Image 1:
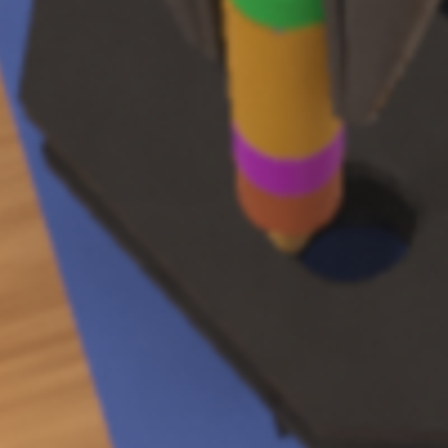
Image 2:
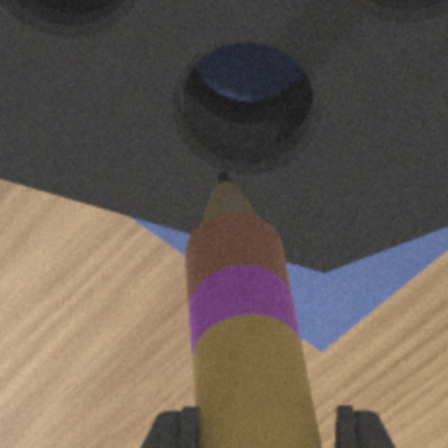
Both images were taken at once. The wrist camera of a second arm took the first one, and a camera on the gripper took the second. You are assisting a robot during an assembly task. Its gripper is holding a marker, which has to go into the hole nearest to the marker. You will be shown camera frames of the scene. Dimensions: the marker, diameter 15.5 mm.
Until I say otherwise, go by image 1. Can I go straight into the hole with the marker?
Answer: Not yet. Swing the marker's rear end 5° to the left and 3° further from the camera, pivoting on its leading end. Shift the marker 10.6 mm to the right and 6.1 mm further from the camera. Then push it straight in.
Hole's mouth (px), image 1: [348, 217]
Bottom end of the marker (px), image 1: [290, 253]
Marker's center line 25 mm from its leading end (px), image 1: [289, 186]
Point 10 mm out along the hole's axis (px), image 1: [344, 188]
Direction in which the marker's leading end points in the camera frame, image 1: [-0.08, 0.29, 0.95]
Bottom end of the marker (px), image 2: [223, 174]
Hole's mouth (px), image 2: [247, 109]
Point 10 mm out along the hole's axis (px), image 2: [246, 138]
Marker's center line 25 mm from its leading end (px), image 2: [234, 257]
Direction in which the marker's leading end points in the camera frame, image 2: [-0.11, -0.63, 0.77]
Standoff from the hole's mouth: 2.4 mm
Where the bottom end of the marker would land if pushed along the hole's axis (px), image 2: [223, 167]
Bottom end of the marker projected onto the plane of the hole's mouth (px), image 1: [291, 259]
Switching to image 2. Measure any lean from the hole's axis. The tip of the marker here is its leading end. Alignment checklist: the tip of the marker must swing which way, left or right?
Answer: right
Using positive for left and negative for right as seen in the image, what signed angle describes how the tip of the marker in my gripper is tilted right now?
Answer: 6°
